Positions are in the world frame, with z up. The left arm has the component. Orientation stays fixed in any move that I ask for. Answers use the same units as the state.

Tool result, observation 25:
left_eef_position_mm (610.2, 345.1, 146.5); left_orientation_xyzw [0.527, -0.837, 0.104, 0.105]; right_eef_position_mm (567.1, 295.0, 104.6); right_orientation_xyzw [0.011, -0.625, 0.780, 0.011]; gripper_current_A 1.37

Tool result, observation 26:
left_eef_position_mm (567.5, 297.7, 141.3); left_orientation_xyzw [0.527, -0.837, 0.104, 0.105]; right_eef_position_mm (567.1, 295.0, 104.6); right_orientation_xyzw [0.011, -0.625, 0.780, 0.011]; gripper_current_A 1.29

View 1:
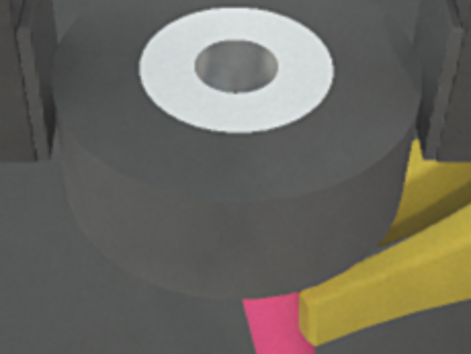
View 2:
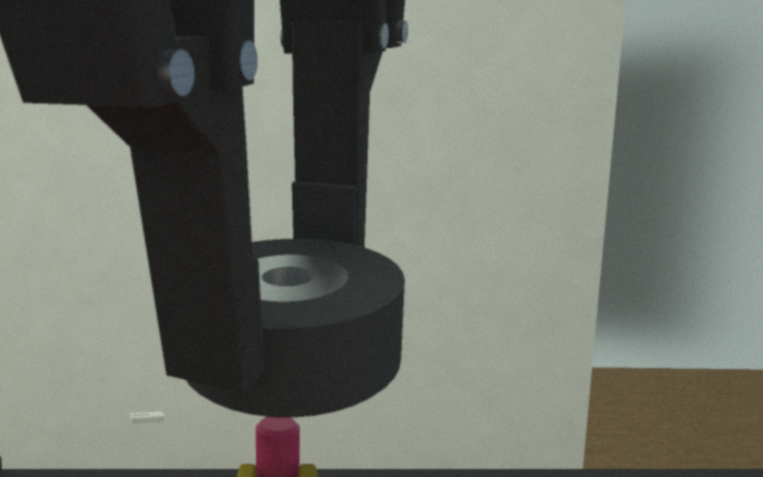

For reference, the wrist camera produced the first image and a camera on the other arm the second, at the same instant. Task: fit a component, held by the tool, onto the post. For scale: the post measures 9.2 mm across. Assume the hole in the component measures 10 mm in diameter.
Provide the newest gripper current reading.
1.29 A
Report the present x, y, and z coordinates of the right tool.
(567.1, 295.0, 104.6)
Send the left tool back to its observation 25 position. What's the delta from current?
(42.7, 47.4, 5.2)
